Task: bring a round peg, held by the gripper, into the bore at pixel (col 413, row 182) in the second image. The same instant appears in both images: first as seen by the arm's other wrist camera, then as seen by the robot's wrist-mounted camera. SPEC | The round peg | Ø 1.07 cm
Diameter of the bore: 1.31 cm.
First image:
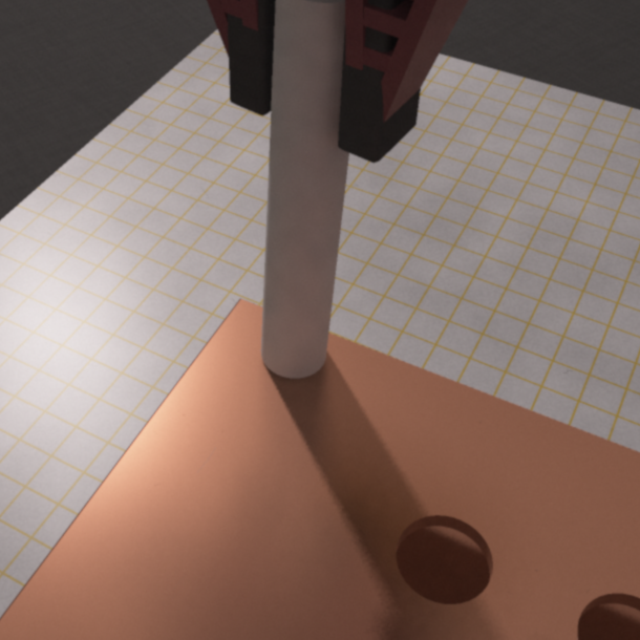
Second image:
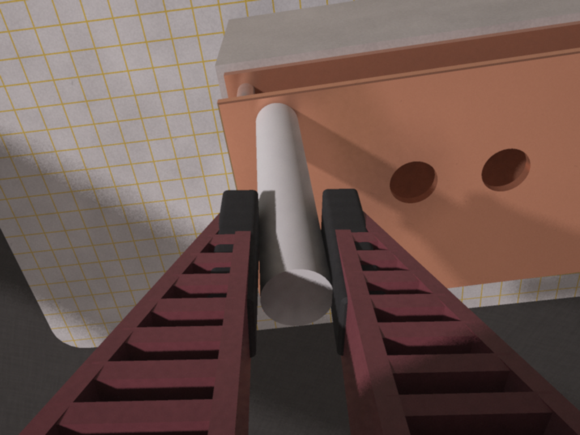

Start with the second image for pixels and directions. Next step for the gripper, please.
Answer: Tilt the round peg's tail end 2° to the left, pivoting on its tip. Shift the round peg 0.0300 m to the right and 0.0284 m away from the viewer. Then guide it straight in.
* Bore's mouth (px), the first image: (444, 558)
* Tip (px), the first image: (293, 352)
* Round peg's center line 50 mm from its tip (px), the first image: (313, 100)
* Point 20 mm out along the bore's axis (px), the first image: (464, 475)
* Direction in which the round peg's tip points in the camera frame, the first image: [-0.04, 0.73, 0.69]
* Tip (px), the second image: (276, 123)
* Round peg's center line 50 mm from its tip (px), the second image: (289, 233)
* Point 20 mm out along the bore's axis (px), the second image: (432, 222)
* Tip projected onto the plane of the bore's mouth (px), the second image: (276, 122)
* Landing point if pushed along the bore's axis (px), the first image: (293, 353)

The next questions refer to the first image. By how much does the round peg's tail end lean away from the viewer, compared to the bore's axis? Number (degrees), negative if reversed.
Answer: 0

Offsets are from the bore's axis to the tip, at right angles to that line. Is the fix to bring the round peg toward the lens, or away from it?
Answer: Toward the lens, 32.6 mm.
